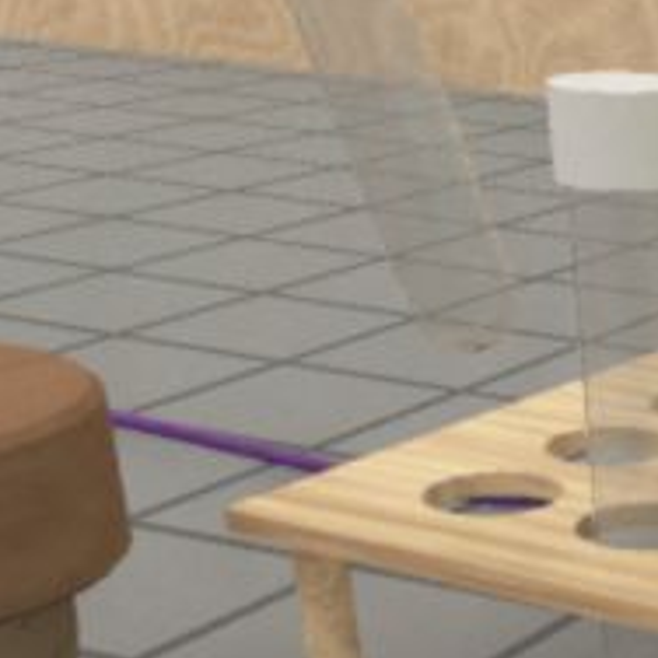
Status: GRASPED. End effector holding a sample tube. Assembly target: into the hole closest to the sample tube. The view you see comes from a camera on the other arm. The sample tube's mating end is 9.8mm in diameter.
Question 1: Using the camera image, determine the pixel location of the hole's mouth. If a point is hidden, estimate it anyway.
(493, 493)
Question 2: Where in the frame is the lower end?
(483, 348)
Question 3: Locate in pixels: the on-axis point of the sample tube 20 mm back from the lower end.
(402, 138)
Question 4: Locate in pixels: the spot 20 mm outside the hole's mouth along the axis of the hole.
(472, 289)
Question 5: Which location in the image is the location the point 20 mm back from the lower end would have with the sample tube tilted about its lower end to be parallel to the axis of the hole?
(461, 130)
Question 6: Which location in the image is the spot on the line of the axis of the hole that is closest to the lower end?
(478, 348)
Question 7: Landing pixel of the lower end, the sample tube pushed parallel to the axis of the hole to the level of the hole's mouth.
(498, 492)
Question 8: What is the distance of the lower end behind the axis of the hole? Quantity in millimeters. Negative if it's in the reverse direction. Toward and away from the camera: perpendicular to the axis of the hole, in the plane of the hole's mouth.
0.1
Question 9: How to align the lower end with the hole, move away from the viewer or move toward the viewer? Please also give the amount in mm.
0.1 mm toward
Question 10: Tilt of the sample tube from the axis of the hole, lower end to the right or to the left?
Right
